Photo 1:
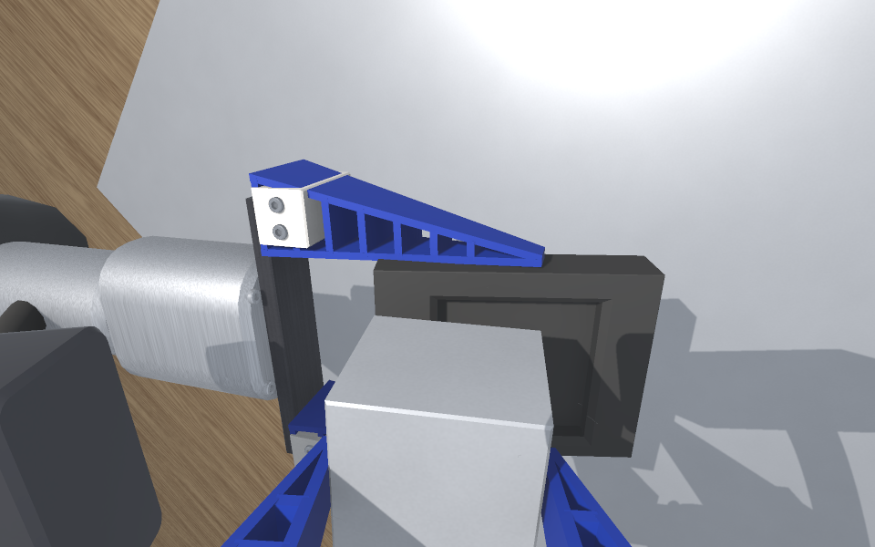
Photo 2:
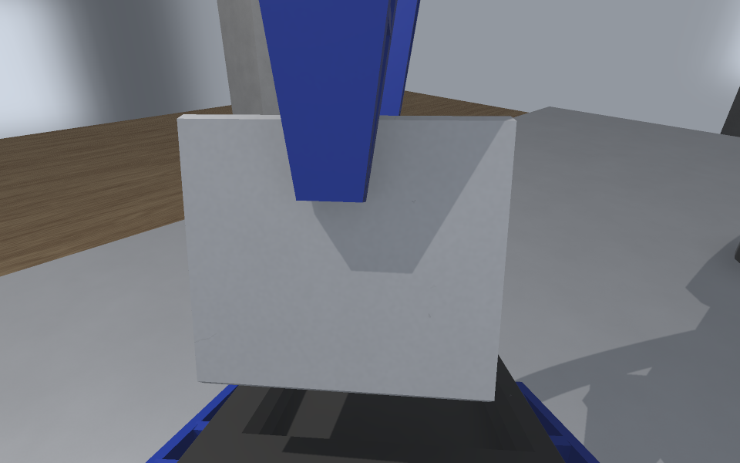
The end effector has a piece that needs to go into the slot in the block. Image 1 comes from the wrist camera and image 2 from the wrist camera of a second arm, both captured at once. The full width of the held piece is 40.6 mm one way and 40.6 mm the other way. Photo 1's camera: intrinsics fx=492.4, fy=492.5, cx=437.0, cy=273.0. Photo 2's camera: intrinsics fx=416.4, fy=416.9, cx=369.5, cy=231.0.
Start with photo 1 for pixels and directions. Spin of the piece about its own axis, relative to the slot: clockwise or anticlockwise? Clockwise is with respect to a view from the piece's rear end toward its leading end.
Clockwise
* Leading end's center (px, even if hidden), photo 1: (452, 392)
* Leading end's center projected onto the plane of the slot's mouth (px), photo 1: (452, 357)
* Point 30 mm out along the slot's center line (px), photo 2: (392, 247)
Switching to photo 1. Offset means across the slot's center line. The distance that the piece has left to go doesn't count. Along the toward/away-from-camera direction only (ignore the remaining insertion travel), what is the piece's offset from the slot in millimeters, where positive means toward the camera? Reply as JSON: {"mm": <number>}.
{"mm": 8}
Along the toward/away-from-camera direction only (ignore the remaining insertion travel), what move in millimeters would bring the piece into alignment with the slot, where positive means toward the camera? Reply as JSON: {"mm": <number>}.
{"mm": -8}
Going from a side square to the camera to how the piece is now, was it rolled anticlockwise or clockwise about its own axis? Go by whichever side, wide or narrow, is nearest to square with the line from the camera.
Anticlockwise
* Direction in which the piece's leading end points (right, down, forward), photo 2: [-0.01, 0.98, 0.20]
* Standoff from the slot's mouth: 17 mm
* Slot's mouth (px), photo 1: (515, 375)
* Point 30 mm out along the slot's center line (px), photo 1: (529, 445)
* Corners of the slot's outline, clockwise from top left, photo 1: (436, 302), (604, 305), (585, 440), (436, 437)
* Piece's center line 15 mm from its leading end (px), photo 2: (359, 250)
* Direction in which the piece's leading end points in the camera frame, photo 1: [0.13, -0.35, 0.93]
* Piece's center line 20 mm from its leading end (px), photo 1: (442, 444)
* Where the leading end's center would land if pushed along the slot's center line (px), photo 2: (356, 419)
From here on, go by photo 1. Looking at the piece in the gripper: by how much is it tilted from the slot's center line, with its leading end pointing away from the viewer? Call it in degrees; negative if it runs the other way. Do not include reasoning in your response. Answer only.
1
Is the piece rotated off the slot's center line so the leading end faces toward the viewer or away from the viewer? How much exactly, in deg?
1° away
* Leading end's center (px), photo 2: (358, 330)
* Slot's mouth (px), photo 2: (388, 376)
